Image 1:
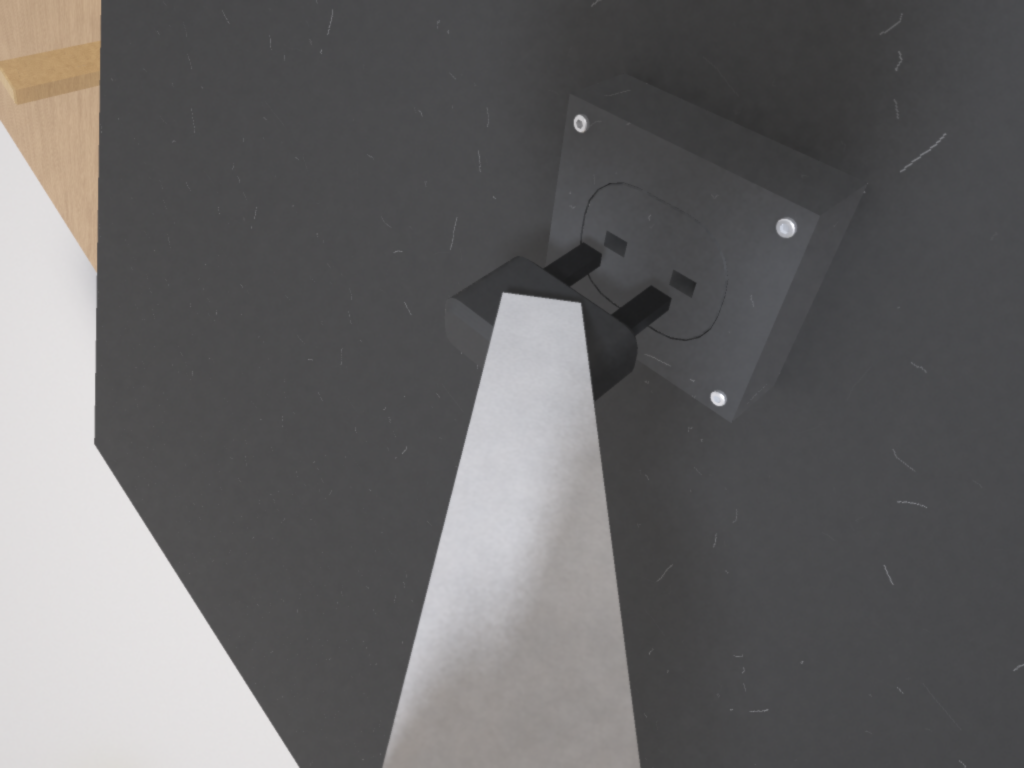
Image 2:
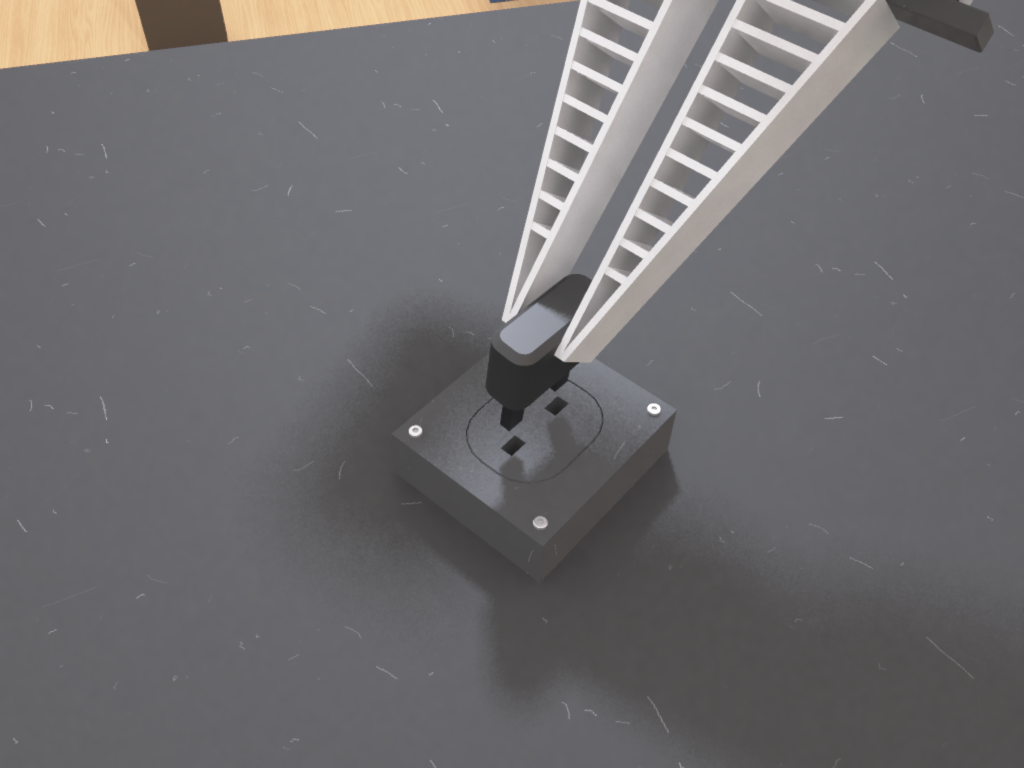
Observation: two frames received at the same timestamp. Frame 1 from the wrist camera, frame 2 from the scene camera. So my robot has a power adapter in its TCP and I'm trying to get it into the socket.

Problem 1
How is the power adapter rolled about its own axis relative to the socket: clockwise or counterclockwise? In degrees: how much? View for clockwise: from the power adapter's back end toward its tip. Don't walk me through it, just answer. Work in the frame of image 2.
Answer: Clockwise, 1°
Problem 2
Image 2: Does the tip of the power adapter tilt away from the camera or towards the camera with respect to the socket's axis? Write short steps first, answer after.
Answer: If it were straight, the power adapter would be seen about 39° from end-on
It's seen about 36° from end-on
Its back end leans 39 - 36 = 3° towards the camera, so its tip points away from the camera
So: Away
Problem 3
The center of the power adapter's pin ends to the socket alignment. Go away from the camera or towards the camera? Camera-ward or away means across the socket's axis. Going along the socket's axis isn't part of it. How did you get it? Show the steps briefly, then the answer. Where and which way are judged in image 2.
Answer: Image 2: tip at (534, 403), socket at (535, 425)
Image 1: tip at (626, 274), socket at (648, 263)
Let g be the gap along the axis, d the offset away from image 2's camera, and s the offset to the right in image 2
s ≈ -0.8 mm
In image 2 it looks 7.0 mm out along the axis: 0.62 g + 0.79 d = 7.0
In image 1 it looks 5.9 mm out along the axis: 0.69 g - 0.69 d + 0.2 s = 5.9
Solving: g = 9.9 mm, d = 1.1 mm
So: Towards
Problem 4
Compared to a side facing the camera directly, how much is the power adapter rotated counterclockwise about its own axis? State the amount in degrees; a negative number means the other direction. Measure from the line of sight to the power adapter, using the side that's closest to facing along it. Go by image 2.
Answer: -32
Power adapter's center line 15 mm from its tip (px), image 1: (586, 302)
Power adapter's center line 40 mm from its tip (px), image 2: (550, 322)
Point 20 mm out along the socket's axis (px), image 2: (537, 385)
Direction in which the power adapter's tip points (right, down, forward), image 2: [-0.09, 0.59, 0.80]
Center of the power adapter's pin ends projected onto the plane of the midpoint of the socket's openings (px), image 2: (533, 422)
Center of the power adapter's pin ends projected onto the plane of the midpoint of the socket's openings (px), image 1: (650, 259)
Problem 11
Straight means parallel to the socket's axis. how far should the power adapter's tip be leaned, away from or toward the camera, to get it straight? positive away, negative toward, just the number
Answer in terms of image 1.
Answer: +5°
